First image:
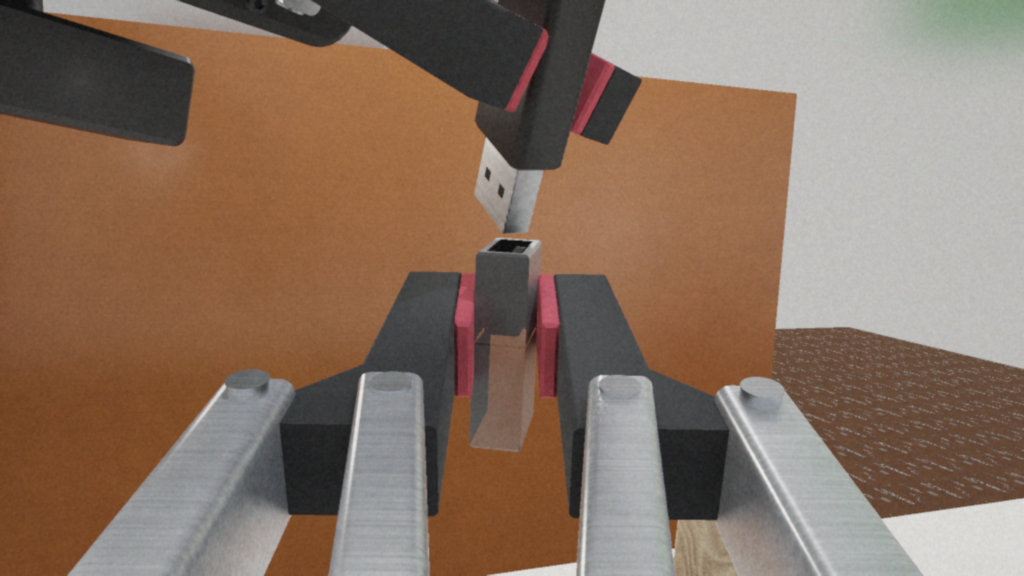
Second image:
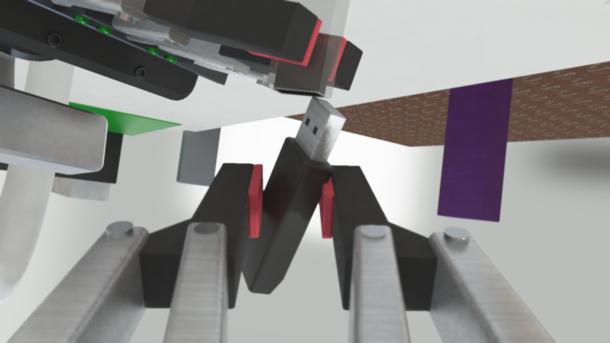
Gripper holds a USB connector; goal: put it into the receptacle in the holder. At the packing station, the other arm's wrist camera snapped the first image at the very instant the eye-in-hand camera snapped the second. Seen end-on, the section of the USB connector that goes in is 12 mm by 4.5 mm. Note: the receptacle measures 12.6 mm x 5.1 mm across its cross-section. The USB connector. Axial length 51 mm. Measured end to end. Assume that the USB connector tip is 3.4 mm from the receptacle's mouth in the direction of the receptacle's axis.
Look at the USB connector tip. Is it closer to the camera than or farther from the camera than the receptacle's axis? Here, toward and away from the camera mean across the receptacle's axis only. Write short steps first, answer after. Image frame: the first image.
The first image: tip at [500, 213], receptacle at [510, 245]
The second image: tip at [328, 106], receptacle at [298, 92]
Let g be the gap along the axis, d the offset away from the first image's camera, and s the offset to the right in the first image
s ≈ -1.9 mm
In the first image it looks 5.0 mm out along the axis: 0.99 g + 0.15 d = 5.0
In the second image it looks 7.6 mm across the axis (right is positive): 0.79 d + 0.62 s = 7.6
Solving: g = 3.4 mm, d = 11.1 mm
Final answer: farther
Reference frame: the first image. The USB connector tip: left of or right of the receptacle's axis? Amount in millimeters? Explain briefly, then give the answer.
Tip at [500, 213], receptacle at [510, 245]
Gap along the axis ≈ 3.4 mm
Pushed straight in, it lands at [499, 234]
Its miss has a component of 12.1 px left
Scale that way ≈ 6.52 px/mm
Offset = 12.1 / 6.52 = 1.9 mm
Final answer: 1.9 mm left
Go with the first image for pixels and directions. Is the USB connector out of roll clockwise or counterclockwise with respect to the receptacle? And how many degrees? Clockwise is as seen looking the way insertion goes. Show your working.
Across its tip, its midline runs from [487, 214] to [512, 213]
Matched to the receptacle, that would run from [486, 209] to [513, 217]
So it's rolled about 36° counterclockwise
Final answer: 36° counterclockwise
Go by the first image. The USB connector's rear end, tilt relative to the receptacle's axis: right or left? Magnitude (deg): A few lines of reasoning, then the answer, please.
Tip at [500, 213]
30 mm back along its center line: [543, 28]
If it were straight, that would be at [508, 16]
The difference has a component of 34.4 px right
At about 6.89 px/mm, that's 34.4 / 6.89 = 5.0 mm
Its rear end leans asin(5.0 / 30) = 10° that way, so its tip points left
Final answer: 10° right
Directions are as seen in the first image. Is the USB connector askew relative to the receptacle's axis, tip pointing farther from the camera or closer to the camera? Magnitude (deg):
23° farther
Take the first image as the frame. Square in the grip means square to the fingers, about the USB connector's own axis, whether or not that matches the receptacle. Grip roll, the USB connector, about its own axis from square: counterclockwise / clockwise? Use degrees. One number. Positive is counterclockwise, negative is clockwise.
-20
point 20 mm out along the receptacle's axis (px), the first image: [517, 106]
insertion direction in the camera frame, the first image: [-0.05, 0.98, 0.21]
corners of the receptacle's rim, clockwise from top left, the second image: [272, 88], [316, 92], [325, 97], [282, 93]
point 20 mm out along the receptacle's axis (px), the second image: [283, 170]
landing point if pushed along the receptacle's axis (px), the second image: [331, 92]
